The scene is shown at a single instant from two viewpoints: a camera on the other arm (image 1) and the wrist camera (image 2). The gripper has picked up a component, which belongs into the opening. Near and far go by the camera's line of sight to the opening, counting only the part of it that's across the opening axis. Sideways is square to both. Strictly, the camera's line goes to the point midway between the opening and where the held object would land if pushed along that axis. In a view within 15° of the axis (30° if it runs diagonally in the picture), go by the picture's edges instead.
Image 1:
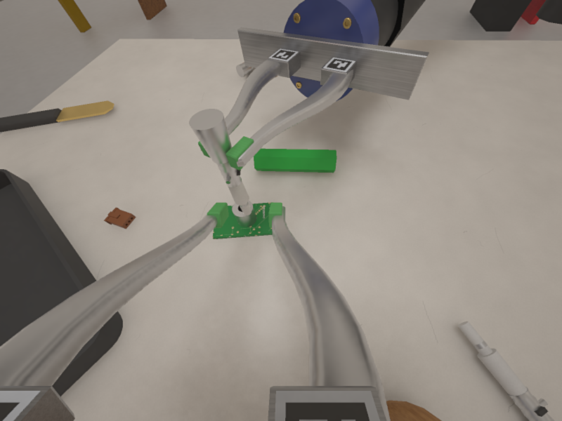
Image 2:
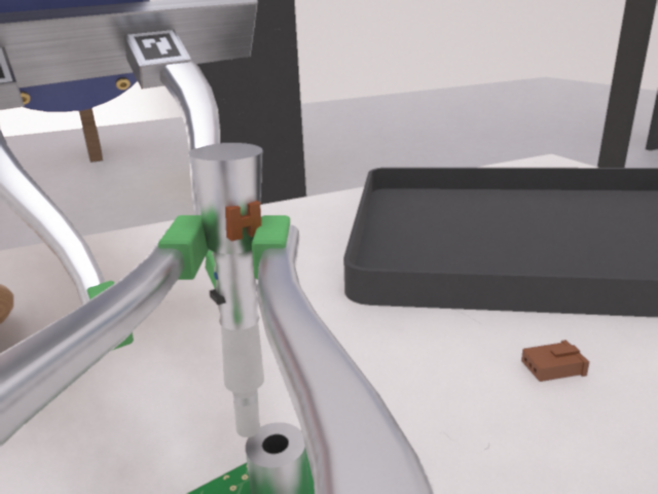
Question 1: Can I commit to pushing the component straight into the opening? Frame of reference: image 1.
Not yet. Move the component 2.1 mm left and 6.9 mm to the far side. Then slide it straight in.
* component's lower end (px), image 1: (247, 211)
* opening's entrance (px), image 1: (242, 207)
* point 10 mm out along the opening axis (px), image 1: (239, 199)
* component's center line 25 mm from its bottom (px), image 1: (237, 189)
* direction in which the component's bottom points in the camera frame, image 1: [0.08, 0.53, 0.85]
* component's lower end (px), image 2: (248, 429)
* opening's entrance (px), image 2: (275, 443)
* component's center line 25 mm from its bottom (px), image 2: (241, 346)
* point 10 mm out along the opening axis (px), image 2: (272, 412)
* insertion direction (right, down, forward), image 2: [0.04, 0.91, 0.41]
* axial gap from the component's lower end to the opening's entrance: 2.9 mm
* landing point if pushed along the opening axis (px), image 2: (249, 438)
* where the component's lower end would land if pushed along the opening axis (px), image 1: (248, 214)
